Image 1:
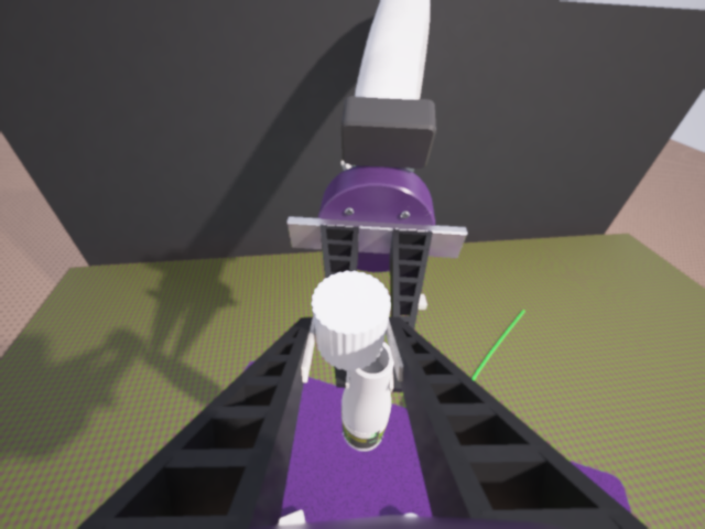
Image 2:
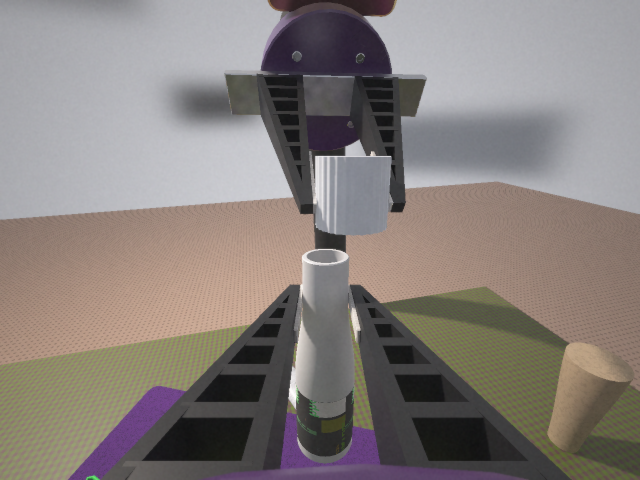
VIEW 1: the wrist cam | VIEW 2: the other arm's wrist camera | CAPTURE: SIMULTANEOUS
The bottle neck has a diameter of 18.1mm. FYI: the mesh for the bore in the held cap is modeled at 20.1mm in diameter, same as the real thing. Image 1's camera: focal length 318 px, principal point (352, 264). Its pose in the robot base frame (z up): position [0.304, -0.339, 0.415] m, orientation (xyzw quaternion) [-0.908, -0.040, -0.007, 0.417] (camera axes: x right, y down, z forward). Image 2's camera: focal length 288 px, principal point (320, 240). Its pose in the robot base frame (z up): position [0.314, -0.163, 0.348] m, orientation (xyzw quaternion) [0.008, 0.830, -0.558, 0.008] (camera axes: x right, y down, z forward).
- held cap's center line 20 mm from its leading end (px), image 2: (352, 170)
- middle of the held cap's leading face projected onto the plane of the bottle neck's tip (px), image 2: (349, 256)
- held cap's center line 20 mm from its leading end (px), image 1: (351, 308)
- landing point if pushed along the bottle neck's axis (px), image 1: (349, 354)
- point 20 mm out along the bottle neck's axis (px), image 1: (375, 331)
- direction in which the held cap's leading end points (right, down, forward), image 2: [0.00, 0.96, 0.29]
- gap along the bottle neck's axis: 12.0 mm
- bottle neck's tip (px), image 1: (371, 357)
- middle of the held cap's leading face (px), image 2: (350, 225)
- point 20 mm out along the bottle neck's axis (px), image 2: (326, 204)
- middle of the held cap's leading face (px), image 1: (350, 339)
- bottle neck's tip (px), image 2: (325, 255)
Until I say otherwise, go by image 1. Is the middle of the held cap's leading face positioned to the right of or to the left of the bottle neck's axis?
left
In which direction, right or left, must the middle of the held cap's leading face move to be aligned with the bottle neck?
right
